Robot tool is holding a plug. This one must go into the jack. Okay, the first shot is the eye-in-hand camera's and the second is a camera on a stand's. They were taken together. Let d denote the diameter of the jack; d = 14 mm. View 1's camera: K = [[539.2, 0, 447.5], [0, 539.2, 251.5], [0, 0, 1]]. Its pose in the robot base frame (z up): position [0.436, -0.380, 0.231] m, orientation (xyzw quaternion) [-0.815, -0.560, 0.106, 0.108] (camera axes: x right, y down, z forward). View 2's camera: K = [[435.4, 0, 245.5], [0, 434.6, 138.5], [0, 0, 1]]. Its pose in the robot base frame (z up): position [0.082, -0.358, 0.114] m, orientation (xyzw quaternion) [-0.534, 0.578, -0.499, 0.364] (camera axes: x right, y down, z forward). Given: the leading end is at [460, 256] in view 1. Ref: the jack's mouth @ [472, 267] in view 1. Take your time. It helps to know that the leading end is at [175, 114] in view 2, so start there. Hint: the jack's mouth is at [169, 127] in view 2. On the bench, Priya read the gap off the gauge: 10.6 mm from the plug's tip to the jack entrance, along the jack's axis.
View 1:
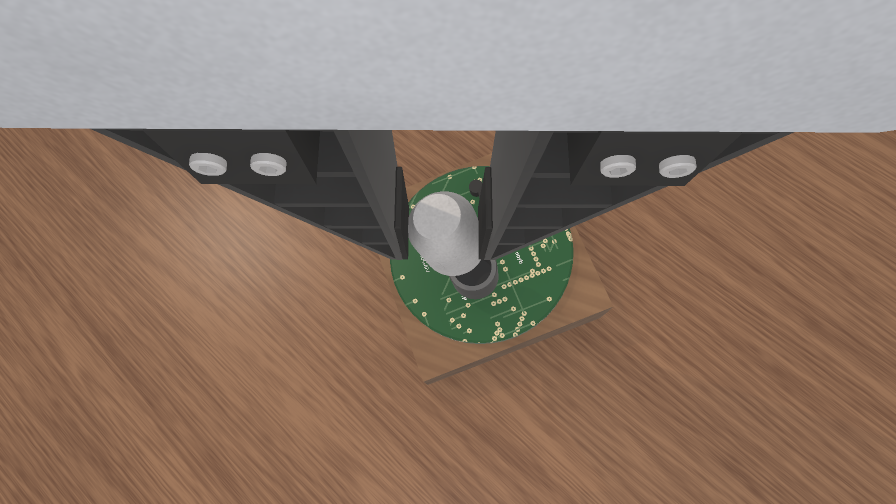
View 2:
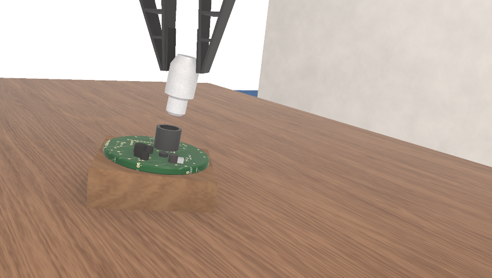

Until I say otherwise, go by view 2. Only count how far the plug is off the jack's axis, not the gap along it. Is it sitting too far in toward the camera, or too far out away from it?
Too far in toward the camera

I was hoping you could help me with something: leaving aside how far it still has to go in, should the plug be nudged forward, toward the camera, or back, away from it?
back

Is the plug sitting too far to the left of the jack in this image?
No

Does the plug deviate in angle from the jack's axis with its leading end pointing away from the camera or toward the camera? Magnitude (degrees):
1 degree away

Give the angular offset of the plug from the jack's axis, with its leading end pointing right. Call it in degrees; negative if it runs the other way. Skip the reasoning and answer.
-3
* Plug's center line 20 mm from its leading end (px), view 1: [450, 239]
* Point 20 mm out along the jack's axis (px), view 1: [467, 252]
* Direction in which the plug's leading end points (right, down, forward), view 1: [0.18, 0.27, 0.95]
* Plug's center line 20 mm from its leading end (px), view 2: [180, 86]
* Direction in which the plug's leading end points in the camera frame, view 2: [-0.24, 0.94, 0.24]
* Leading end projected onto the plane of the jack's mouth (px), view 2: [172, 128]
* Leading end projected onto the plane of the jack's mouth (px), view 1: [463, 264]

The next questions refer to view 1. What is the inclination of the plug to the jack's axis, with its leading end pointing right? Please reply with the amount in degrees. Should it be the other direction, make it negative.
3

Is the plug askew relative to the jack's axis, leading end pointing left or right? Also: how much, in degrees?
3 degrees right
